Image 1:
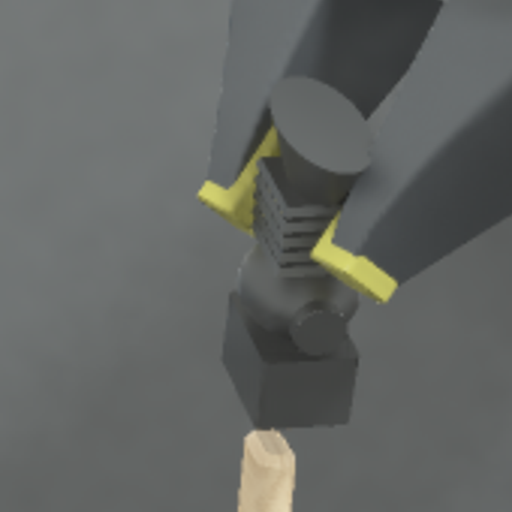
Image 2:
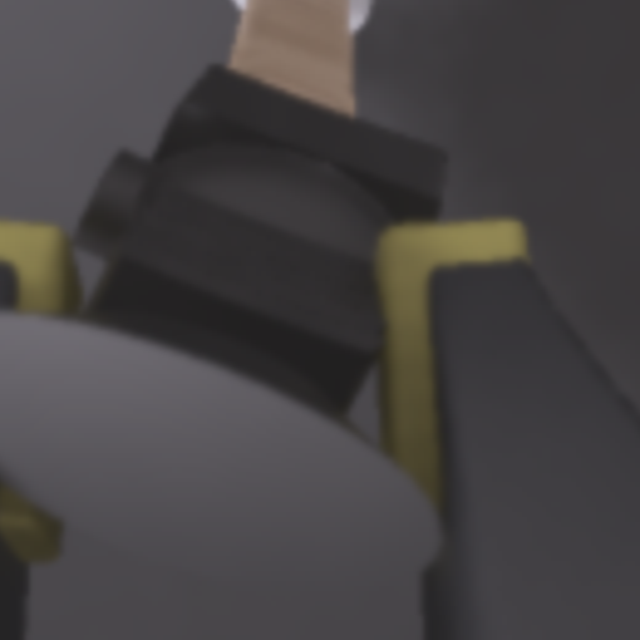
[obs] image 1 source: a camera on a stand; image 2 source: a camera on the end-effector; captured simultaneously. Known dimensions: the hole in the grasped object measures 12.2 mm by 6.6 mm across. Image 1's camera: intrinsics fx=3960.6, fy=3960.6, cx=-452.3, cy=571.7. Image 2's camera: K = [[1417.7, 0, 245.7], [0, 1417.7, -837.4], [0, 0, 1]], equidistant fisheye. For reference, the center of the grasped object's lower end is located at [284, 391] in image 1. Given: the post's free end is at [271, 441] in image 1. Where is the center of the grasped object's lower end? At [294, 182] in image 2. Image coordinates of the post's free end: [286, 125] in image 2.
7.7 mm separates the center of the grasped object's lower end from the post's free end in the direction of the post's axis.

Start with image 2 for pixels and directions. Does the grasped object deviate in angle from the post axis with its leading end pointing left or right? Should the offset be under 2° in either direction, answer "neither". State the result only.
right
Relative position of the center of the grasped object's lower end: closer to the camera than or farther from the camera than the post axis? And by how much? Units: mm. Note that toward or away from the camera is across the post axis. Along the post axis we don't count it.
farther, 2.3 mm
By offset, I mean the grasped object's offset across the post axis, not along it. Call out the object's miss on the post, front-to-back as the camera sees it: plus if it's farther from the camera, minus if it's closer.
+2.3 mm
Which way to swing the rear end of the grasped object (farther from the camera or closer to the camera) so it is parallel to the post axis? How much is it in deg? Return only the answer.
farther, 2.4°
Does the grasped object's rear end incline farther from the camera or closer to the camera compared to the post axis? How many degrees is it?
closer, 2.4°
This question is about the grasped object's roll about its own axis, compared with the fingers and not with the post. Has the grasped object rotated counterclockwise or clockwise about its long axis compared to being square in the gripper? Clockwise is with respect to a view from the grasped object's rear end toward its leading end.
clockwise
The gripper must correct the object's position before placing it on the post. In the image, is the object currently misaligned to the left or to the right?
To the right
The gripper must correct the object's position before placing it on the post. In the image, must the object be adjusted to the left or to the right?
To the left
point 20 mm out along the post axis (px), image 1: [283, 325]
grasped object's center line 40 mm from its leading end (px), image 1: [315, 167]
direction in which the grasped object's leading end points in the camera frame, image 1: [0.00, 0.80, 0.60]
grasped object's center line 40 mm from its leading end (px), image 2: [197, 401]
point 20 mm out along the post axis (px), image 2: [276, 214]
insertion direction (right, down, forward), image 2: [0.06, 0.32, 0.95]
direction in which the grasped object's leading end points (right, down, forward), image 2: [0.16, 0.36, 0.92]
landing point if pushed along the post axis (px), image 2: [297, 150]
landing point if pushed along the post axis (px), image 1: [279, 435]
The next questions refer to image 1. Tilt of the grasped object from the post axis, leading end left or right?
left
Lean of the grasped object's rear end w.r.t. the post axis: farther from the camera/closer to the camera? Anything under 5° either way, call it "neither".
closer
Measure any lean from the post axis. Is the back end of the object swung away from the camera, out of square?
No
